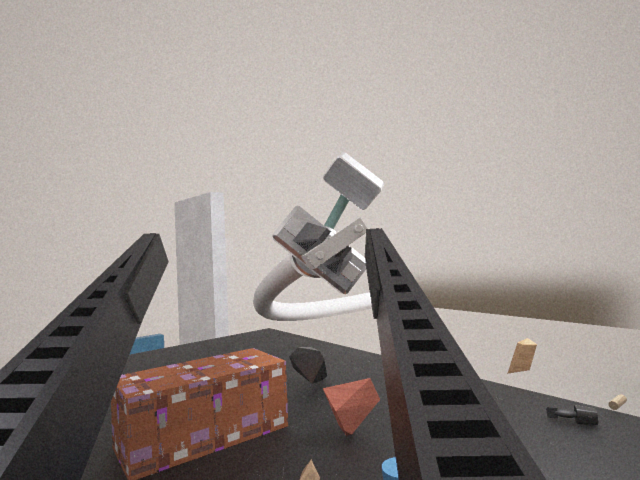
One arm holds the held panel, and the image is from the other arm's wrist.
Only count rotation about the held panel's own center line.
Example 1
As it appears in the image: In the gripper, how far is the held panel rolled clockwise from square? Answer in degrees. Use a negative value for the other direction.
17.2

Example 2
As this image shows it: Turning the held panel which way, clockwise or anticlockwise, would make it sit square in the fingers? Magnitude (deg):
anticlockwise, 17.2 degrees

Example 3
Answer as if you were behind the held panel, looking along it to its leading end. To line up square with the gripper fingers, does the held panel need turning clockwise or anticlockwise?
clockwise
